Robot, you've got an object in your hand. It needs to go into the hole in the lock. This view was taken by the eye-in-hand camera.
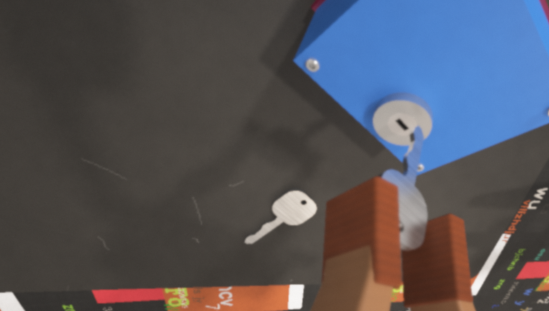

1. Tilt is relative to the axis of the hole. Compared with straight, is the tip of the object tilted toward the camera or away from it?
The tip is tilted 5° away from the camera.
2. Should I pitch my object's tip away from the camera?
No.
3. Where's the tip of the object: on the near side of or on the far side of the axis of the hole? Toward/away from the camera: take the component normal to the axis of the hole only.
Near side
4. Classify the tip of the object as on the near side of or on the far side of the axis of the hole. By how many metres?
0.004 m to the near side
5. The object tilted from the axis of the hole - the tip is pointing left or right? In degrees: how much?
4 degrees right
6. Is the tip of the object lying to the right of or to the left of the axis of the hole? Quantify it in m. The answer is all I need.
0.007 m right
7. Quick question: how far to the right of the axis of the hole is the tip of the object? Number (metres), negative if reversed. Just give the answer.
0.007
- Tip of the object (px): [417, 128]
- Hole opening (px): [402, 124]
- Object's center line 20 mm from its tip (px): [410, 162]
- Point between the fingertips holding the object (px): [399, 211]
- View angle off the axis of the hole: 43 degrees
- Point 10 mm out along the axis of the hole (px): [399, 141]
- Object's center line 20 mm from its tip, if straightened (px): [413, 166]
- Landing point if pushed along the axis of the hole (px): [419, 119]
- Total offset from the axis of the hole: 0.008 m
